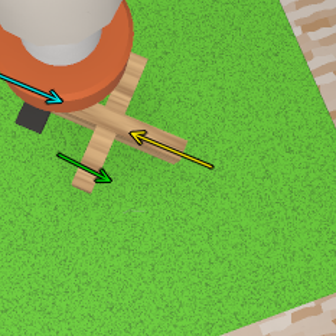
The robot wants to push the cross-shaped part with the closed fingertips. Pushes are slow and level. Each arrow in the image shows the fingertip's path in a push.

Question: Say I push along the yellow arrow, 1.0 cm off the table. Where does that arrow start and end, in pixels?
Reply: From (211, 166) to (131, 133)

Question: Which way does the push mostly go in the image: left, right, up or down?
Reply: left

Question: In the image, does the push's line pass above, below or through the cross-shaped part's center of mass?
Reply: Through it

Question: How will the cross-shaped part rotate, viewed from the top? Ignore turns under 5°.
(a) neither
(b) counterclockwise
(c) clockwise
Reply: a
